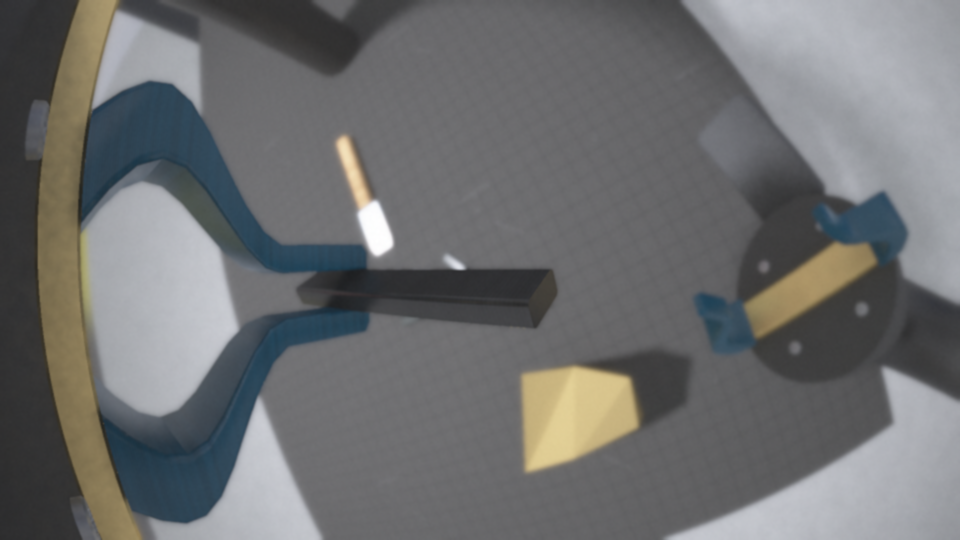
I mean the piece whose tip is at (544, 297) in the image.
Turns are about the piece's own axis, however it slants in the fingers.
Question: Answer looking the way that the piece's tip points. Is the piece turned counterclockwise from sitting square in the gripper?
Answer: No

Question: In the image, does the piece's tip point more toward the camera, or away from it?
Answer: Toward

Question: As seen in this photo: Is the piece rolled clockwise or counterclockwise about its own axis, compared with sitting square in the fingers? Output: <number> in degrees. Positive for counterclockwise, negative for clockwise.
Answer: 27

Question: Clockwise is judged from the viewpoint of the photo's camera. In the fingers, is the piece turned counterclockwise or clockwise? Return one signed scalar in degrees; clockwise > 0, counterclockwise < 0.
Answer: -27

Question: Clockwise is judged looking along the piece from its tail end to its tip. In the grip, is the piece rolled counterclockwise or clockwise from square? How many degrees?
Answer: Clockwise, 27°
